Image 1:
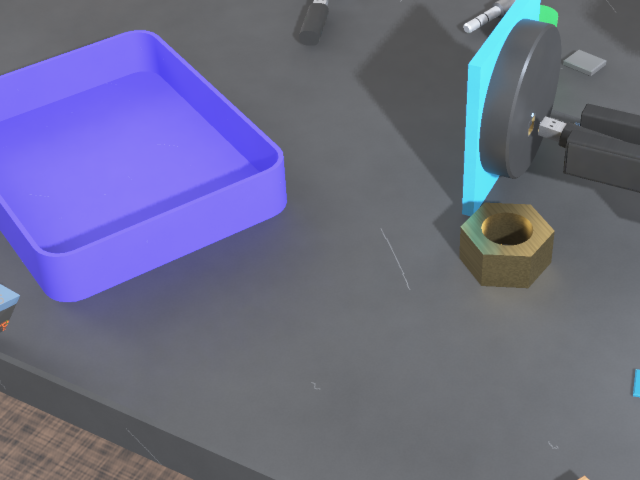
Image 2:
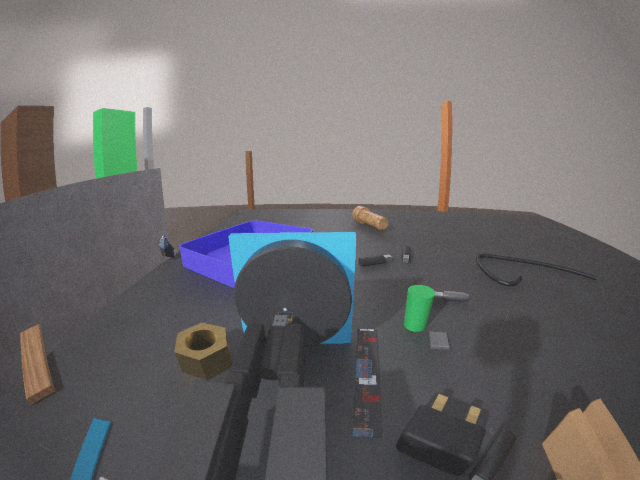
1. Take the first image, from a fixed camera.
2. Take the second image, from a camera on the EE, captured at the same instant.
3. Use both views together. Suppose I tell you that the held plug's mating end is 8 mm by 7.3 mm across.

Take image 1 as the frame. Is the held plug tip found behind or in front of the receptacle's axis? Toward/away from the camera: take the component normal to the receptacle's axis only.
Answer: In front

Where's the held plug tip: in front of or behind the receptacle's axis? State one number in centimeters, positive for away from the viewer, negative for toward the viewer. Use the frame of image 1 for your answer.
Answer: -0.28

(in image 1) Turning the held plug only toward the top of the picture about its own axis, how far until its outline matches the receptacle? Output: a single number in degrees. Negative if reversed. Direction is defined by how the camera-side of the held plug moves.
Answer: 1.5

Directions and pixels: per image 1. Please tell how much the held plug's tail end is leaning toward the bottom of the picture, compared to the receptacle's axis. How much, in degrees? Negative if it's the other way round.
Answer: 5.3
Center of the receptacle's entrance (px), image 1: (531, 126)
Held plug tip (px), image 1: (540, 126)
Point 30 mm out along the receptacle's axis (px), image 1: (588, 140)
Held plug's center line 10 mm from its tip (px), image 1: (559, 132)
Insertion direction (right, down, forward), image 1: [-0.89, -0.27, 0.37]
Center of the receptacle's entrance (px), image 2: (285, 317)
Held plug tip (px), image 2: (282, 319)
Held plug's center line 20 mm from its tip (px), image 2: (277, 340)
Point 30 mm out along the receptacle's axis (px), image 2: (280, 346)
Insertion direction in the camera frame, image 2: [0.00, -0.31, 0.95]
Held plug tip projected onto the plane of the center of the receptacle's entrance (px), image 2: (283, 314)
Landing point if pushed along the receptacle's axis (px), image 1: (530, 123)
